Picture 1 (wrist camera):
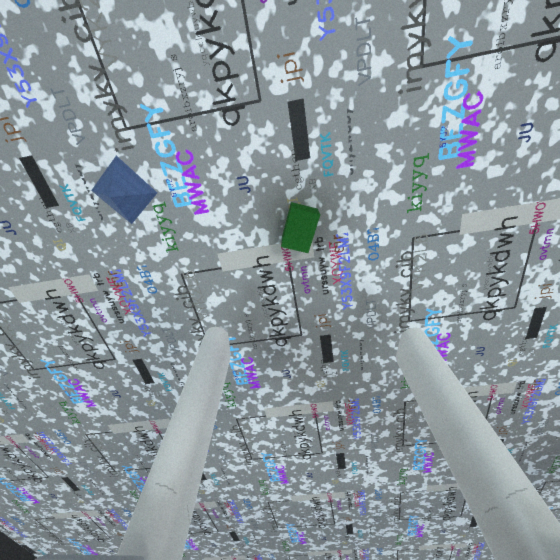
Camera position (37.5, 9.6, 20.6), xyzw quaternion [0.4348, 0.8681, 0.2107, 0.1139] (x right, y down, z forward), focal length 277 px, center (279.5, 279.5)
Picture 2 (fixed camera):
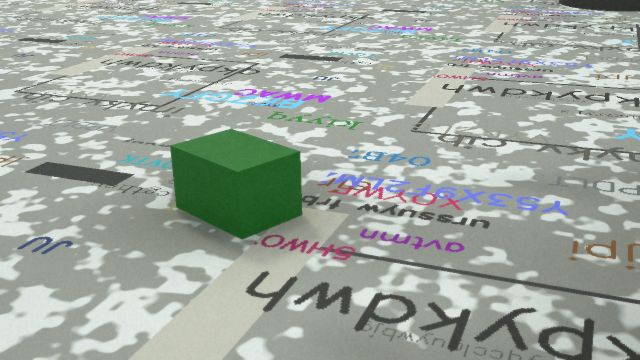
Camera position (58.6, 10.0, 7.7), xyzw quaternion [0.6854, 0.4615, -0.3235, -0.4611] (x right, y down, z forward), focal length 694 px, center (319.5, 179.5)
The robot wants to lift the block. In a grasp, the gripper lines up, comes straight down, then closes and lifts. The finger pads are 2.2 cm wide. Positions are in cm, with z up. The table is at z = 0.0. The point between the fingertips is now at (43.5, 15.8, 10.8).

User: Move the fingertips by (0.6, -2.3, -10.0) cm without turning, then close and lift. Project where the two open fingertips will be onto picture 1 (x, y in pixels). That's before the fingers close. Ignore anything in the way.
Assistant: (223, 247) and (322, 247)

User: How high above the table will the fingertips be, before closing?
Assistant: 0.7 cm

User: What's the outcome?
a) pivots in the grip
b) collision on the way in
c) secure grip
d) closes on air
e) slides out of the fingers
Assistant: e
